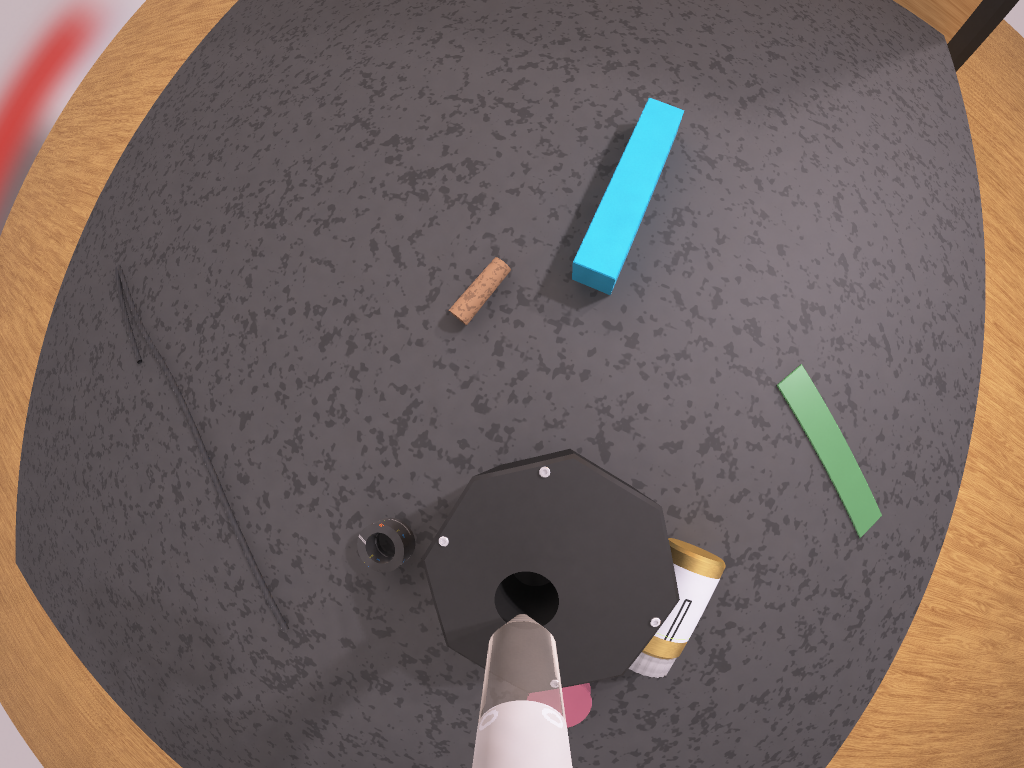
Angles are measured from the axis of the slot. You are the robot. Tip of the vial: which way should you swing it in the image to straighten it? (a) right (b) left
a
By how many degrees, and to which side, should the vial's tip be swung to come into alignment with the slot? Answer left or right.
6 degrees, right
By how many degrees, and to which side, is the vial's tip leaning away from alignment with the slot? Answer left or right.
6 degrees, left
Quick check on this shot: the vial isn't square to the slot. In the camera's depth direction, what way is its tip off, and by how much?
Toward the camera, 5°
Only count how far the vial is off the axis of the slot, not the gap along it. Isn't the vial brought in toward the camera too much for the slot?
No
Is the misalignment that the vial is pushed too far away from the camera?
Yes
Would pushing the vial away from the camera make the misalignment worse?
Yes
